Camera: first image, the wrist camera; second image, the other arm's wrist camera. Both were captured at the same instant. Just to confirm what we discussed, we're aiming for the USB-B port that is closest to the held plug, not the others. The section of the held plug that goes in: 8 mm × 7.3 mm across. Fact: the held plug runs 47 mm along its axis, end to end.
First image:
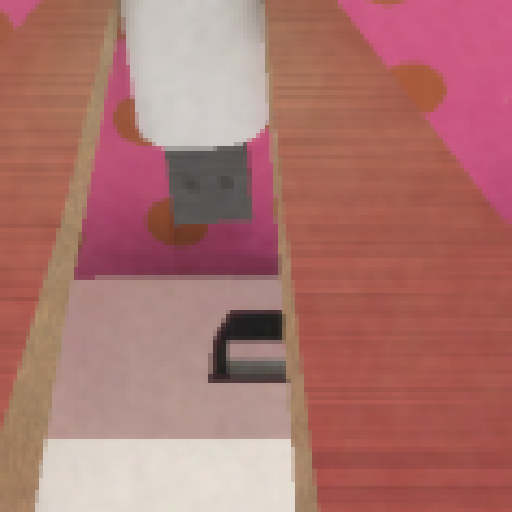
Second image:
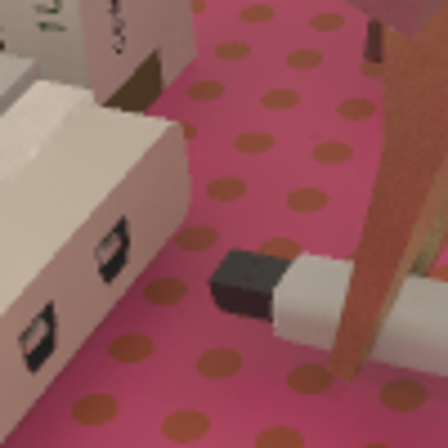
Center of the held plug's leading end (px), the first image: [213, 195]
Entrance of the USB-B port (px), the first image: [257, 345]
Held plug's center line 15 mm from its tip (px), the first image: [201, 86]
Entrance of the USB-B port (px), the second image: [114, 252]
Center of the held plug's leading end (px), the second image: [223, 281]
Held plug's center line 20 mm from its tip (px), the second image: [338, 306]
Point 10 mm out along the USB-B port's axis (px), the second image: [170, 266]
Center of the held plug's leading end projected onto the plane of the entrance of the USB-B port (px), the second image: [125, 258]
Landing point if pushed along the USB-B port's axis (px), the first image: [231, 319]
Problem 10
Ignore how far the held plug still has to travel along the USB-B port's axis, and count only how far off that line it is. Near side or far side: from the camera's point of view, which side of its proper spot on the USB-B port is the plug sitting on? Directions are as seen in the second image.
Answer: Far side
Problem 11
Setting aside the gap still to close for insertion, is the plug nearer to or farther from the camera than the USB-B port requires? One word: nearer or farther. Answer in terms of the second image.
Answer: farther
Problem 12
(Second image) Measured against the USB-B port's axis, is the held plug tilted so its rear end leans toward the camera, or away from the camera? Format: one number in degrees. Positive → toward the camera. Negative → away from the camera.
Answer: +4.1
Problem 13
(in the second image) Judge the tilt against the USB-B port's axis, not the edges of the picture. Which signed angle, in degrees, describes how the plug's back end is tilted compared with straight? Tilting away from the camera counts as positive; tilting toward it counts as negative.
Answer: -4.1°
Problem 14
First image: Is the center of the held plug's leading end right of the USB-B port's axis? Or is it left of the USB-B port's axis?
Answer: Left
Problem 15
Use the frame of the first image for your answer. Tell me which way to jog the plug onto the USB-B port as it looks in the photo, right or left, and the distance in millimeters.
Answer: Right, 2.3 millimeters
